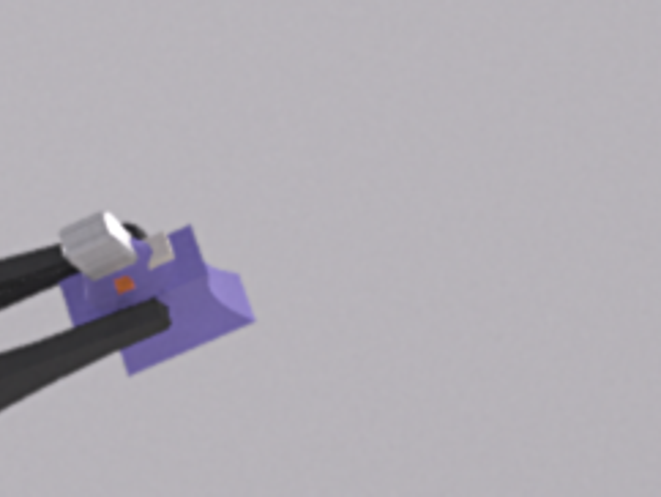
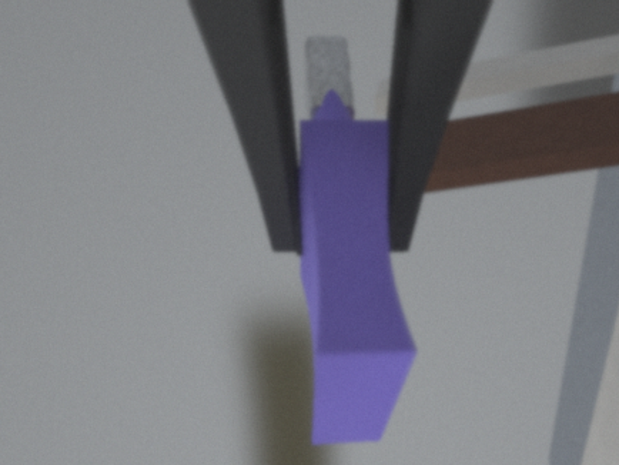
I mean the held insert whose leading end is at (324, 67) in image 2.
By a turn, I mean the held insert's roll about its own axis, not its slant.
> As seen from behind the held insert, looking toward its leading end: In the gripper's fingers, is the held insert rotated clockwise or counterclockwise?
Clockwise
